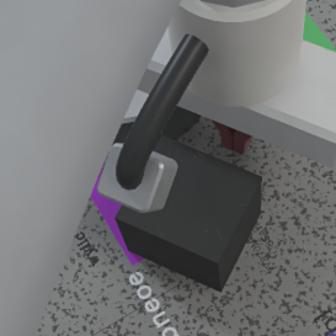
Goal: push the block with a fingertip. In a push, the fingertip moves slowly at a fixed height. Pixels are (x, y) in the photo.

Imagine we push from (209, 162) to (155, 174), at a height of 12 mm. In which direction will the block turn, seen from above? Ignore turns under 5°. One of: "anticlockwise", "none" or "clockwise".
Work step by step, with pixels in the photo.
In the photo, it goes mostly left.
The center of mass is at (192, 215). Projected to the push's height, it's at (193, 225).
The push's line passes above the center of mass.
Pushing left, above the center of mass, turns it counterclockwise.
Answer: anticlockwise
